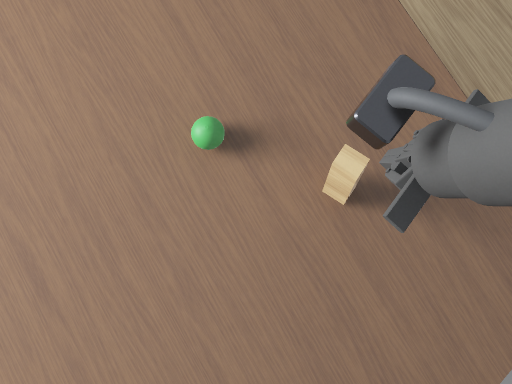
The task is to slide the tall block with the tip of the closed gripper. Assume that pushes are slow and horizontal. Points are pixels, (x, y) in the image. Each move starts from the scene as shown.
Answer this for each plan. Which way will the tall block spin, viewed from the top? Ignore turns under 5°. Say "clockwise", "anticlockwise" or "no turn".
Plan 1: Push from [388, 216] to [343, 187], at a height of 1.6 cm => no turn
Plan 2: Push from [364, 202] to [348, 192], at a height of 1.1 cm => no turn
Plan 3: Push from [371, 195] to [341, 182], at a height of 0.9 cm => anticlockwise
